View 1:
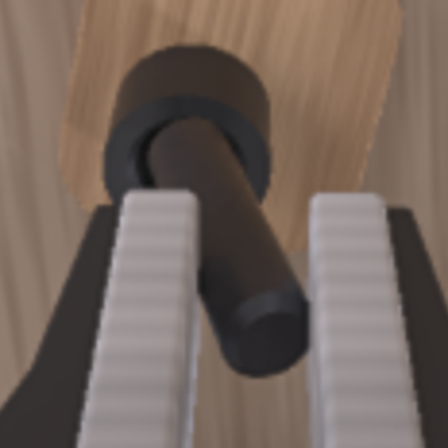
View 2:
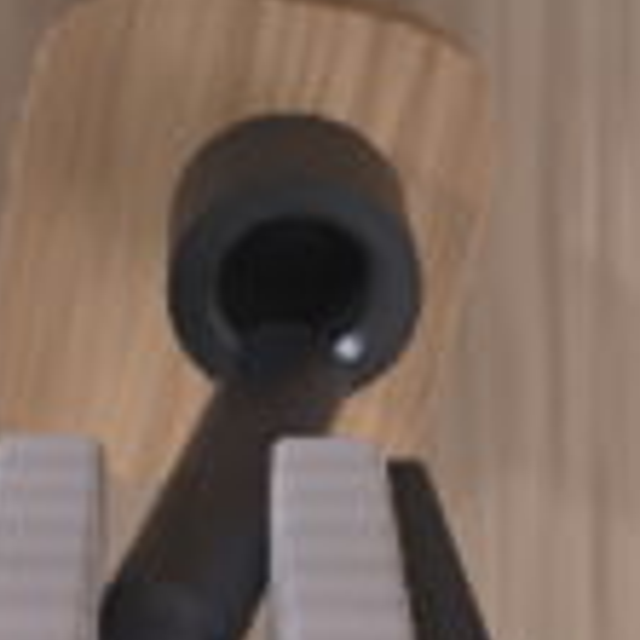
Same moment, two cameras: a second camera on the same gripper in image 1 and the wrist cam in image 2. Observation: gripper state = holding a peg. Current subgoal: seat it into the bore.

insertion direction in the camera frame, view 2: [0.00, -0.30, 0.95]
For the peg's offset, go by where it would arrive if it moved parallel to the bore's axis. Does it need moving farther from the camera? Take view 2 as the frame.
No.
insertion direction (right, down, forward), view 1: [0.00, -0.34, 0.94]
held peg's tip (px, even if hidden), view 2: (293, 368)
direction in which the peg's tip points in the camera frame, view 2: [0.27, -0.31, 0.91]
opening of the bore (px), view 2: (294, 293)
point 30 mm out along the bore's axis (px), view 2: (320, 552)
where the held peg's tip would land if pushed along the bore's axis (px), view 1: (187, 134)
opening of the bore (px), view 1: (186, 170)
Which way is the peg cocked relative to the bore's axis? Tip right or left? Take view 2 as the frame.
right
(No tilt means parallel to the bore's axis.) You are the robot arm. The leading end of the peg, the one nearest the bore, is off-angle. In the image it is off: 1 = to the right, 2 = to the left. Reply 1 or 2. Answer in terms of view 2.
1
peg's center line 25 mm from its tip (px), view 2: (187, 591)
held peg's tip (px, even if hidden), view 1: (186, 149)
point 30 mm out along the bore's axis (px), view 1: (165, 370)
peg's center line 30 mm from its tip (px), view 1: (269, 336)
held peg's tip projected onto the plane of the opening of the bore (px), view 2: (291, 348)
